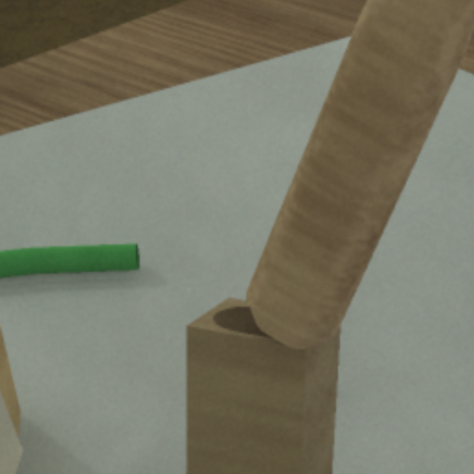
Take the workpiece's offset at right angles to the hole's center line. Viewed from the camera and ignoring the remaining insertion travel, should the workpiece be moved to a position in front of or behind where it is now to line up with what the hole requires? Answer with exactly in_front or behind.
behind
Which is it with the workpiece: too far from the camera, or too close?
Too close to the camera, 9.8 mm.
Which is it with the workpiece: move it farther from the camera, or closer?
Move it farther from the camera, 9.8 mm.
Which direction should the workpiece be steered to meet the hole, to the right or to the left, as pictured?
It should be steered to the left.
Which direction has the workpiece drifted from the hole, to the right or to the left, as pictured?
It has drifted to the right.
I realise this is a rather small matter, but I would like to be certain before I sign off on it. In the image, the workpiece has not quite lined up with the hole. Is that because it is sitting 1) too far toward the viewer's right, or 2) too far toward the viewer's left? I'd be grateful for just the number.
1
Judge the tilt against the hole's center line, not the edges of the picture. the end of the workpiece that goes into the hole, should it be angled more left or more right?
right
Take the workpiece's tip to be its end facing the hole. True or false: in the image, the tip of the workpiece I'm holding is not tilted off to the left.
False
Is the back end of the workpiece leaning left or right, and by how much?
Right, 19°
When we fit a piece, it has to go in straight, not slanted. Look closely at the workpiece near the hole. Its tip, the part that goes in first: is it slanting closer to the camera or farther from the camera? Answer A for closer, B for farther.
B
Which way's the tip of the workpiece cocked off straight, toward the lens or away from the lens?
Away
